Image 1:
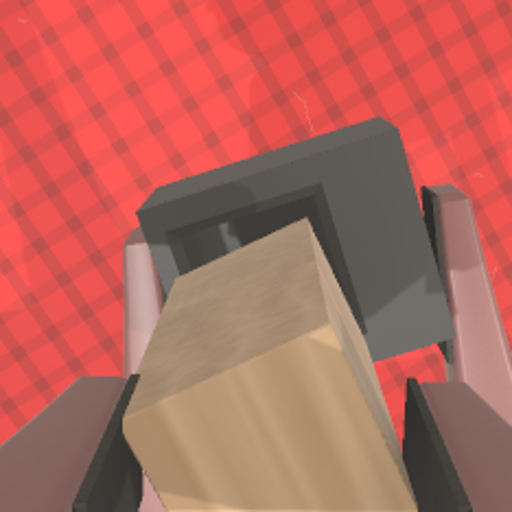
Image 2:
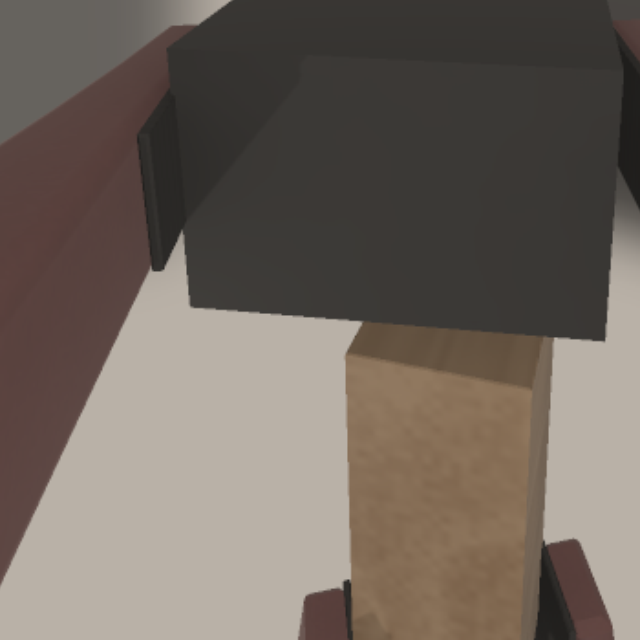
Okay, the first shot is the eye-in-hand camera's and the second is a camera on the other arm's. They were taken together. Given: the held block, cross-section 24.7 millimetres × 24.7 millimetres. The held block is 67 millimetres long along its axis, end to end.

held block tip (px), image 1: x=272, y=311
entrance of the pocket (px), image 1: x=268, y=283
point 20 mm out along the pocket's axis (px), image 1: x=267, y=312
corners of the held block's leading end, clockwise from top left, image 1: x=175, y=278, x=306, y=216, x=366, y=342, x=239, y=400
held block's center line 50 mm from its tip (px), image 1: x=272, y=415
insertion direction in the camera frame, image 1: [-0.04, -0.29, 0.96]
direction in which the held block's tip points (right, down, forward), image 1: [-0.05, -0.28, 0.96]
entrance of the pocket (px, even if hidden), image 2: x=462, y=229
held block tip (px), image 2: x=459, y=309
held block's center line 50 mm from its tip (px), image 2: x=454, y=581
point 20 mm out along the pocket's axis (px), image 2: x=461, y=349
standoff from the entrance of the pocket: 11.4 mm
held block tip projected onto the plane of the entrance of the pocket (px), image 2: x=460, y=238
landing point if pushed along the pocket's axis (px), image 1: x=272, y=295
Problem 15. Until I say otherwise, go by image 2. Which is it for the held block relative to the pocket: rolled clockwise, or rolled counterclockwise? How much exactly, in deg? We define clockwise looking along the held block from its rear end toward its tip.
counterclockwise, 8°
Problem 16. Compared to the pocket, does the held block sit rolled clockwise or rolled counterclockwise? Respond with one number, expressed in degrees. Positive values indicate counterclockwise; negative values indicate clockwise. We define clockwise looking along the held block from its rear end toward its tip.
8
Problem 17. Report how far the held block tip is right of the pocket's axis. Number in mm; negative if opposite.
-0.3
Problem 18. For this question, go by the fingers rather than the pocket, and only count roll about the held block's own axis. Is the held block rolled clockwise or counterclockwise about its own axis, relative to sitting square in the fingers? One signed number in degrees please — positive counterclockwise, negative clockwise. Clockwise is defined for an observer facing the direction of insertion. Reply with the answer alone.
27
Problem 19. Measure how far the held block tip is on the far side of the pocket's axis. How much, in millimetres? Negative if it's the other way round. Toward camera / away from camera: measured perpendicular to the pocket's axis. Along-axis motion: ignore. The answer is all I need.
-2.3
